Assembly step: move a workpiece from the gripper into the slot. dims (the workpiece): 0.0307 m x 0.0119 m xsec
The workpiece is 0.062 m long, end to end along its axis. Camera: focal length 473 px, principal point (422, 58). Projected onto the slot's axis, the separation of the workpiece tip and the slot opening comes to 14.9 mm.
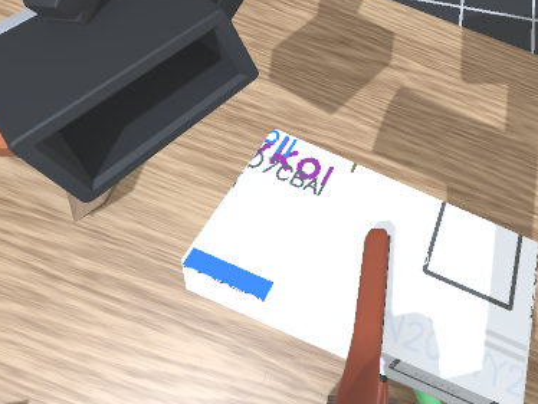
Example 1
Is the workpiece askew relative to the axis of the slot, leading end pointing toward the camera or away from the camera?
toward
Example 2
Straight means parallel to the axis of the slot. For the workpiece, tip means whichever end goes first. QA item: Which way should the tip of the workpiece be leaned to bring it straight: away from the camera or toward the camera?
The tip should be leaned 22° away from the camera.
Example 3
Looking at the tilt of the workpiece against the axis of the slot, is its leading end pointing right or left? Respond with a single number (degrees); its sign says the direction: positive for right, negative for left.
-21
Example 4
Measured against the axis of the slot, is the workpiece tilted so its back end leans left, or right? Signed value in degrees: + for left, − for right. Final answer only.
-21
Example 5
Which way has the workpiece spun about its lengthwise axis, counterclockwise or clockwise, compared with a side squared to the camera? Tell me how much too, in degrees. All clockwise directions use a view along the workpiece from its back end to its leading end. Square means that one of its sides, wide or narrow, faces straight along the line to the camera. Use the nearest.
clockwise, 23°
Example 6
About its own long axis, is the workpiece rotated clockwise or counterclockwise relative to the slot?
clockwise
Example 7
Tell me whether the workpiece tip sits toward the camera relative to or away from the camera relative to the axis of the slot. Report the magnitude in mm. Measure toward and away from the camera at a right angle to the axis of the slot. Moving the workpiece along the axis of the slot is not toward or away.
away, 17.8 mm
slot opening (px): (157, 105)
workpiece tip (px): (230, 201)
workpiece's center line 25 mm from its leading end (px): (346, 251)
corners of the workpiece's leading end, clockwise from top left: (269, 132), (267, 158), (185, 281), (181, 259)
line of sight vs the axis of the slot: 41°
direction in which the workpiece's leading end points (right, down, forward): [-0.92, -0.39, 0.01]
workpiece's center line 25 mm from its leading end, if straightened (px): (309, 287)
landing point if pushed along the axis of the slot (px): (192, 159)
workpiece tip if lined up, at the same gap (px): (197, 148)
